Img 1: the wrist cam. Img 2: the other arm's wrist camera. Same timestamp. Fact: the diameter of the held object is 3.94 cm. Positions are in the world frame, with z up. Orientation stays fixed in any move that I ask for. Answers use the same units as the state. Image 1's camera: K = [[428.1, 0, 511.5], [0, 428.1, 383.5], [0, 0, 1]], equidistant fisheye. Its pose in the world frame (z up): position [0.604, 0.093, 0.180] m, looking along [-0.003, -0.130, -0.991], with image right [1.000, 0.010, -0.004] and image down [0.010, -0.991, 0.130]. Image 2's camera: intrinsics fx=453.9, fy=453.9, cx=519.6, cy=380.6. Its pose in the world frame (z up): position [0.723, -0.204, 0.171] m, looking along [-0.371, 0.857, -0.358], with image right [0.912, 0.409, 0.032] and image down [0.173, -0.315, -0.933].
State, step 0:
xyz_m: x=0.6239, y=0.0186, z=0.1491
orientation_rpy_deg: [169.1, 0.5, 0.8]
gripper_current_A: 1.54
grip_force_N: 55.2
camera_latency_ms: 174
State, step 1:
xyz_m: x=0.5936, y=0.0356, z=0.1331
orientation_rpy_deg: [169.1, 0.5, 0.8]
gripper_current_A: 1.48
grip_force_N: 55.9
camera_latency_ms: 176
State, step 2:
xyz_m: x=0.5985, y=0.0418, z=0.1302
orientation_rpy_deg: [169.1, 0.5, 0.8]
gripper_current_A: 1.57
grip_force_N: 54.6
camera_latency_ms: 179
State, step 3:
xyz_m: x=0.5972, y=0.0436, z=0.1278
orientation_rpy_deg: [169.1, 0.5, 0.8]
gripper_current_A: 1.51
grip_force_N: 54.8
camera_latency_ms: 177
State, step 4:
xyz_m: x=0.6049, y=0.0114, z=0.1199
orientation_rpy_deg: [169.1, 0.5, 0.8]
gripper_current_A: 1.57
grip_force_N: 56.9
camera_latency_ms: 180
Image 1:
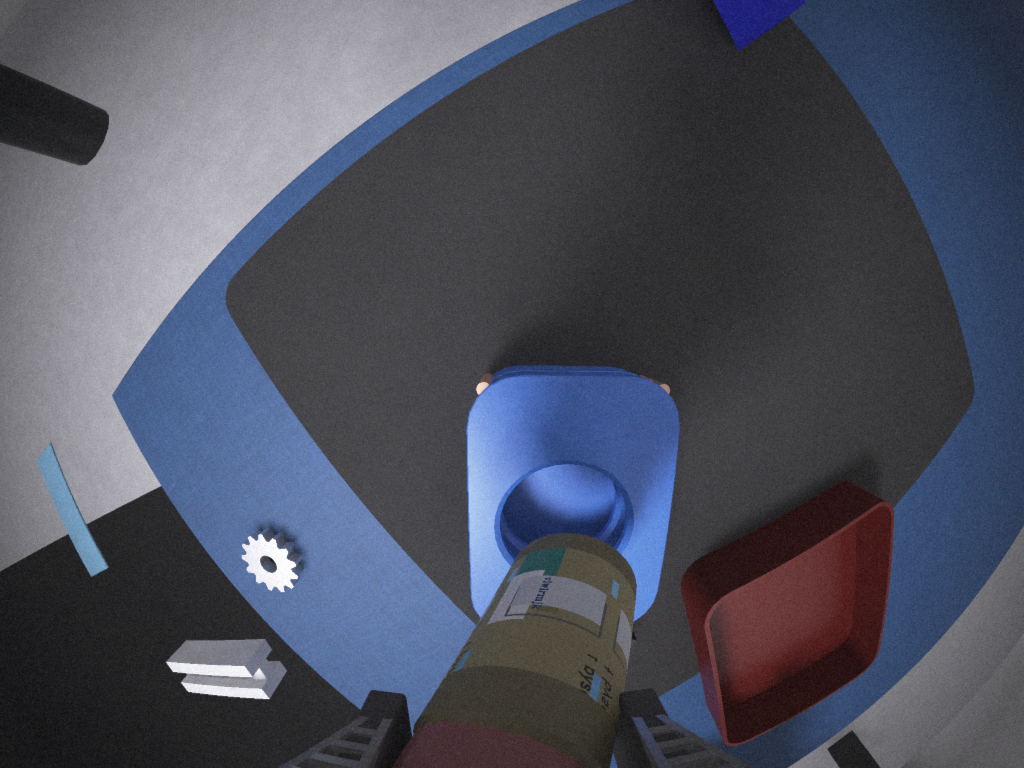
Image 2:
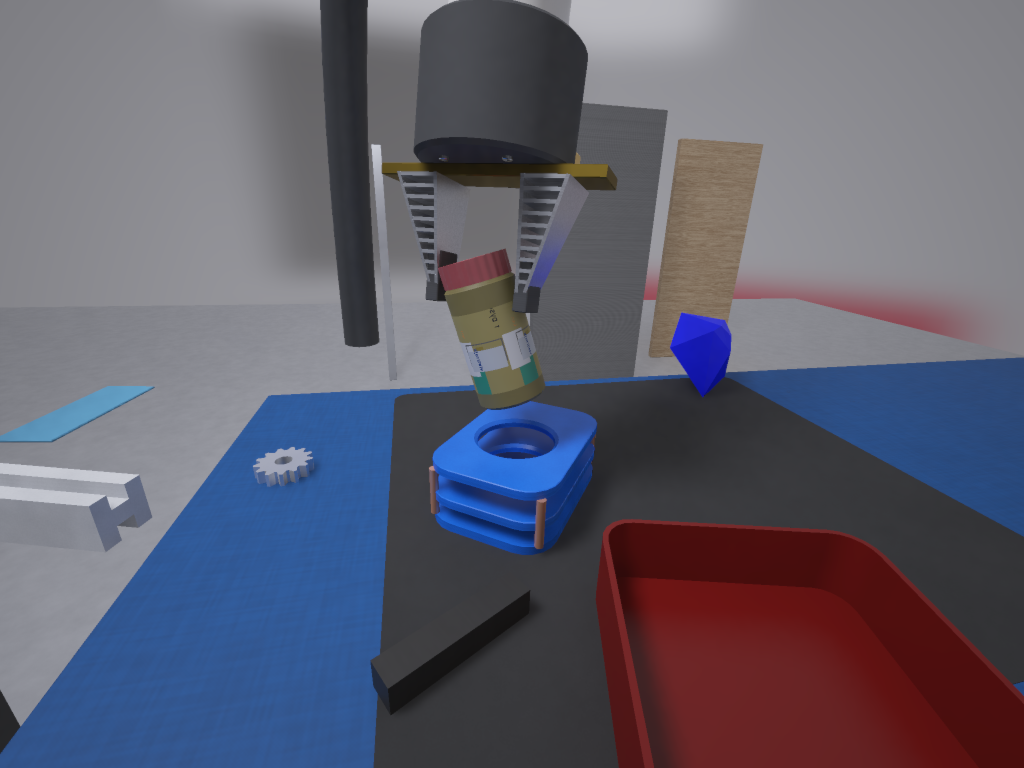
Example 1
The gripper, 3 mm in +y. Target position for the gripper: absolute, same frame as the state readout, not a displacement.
x=0.6049, y=0.0144, z=0.1199
